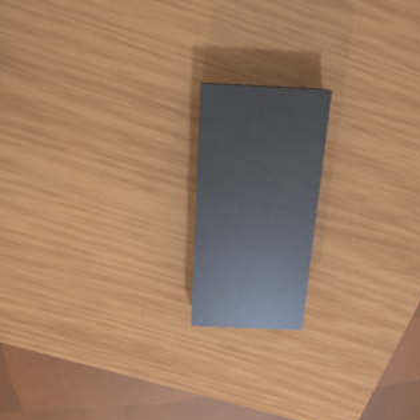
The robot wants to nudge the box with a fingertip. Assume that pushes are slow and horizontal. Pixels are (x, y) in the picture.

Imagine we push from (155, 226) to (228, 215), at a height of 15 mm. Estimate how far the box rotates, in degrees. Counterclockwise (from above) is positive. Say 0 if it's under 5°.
0
